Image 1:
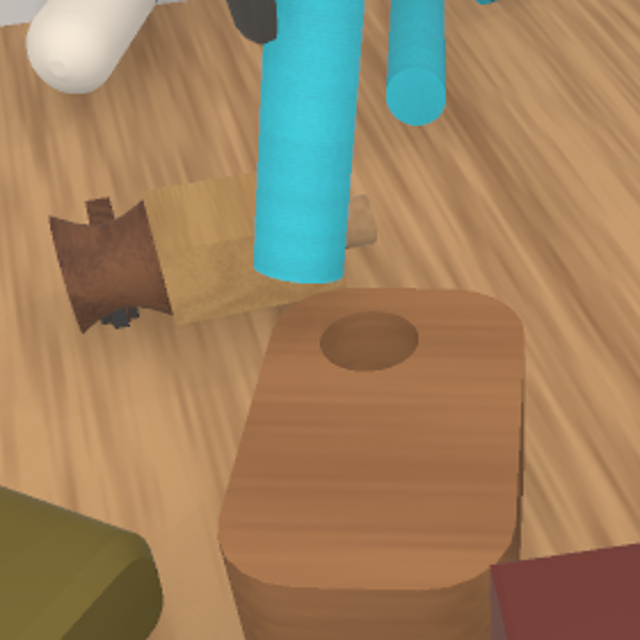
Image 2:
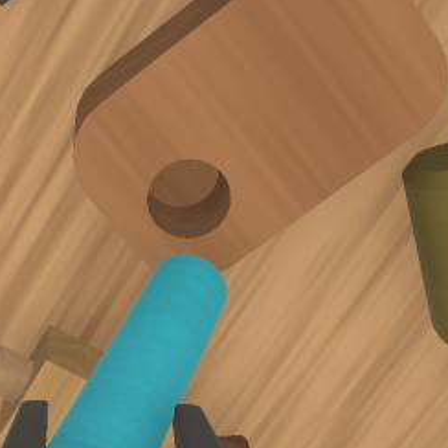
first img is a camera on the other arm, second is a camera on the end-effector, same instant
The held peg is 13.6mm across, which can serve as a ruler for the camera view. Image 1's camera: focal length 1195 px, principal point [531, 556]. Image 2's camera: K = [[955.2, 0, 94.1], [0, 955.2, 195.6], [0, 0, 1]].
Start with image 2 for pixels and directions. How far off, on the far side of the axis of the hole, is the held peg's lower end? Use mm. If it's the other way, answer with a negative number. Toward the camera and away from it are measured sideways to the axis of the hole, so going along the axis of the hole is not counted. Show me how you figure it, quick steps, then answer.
Image 2: tip at [189, 288], hole at [189, 199]
Image 1: tip at [298, 269], hole at [369, 340]
Let g be the gap along the axis, d the offset away from image 2's camera, and s the offset to the right in image 2
s ≈ -4.0 mm
In image 2 it looks 15.2 mm out along the axis: 0.34 g + 0.94 d + 0.03 s = 15.2
In image 1 it looks 11.6 mm out along the axis: 0.8 g + 0.34 d - 0.5 s = 11.6
Solving: g = 6.0 mm, d = 14.1 mm
=> 14.1
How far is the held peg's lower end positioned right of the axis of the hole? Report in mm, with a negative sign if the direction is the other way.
-4.0
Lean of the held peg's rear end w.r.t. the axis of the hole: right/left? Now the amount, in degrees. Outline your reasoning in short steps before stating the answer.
Tip at [189, 288]
30 mm back along its center line: [138, 384]
If it were straight, that would be at [209, 373]
The difference has a component of 72.1 px left
At about 6.74 px/mm, that's 72.1 / 6.74 = 10.7 mm
Its rear end leans asin(10.7 / 30) = 21° that way, so its tip points right
=> 21 degrees left
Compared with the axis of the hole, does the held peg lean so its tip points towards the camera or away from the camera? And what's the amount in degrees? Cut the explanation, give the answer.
0 degrees
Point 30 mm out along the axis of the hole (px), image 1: [348, 157]
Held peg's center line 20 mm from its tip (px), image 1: [307, 134]
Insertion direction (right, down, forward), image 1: [-0.01, 0.68, 0.74]
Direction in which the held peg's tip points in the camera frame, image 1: [-0.15, 0.87, 0.47]
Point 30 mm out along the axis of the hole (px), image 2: [208, 265]
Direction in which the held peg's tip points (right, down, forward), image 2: [0.34, -0.40, 0.85]
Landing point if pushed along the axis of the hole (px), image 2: [186, 274]
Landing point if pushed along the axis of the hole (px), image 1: [304, 303]
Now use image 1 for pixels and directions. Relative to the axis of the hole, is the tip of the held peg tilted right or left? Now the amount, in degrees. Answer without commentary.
12 degrees left
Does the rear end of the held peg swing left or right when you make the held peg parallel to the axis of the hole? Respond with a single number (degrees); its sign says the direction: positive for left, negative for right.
12
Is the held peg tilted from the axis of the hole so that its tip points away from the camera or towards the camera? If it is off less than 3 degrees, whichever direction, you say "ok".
Towards
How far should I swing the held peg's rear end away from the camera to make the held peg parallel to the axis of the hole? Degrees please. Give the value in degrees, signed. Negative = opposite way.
-17
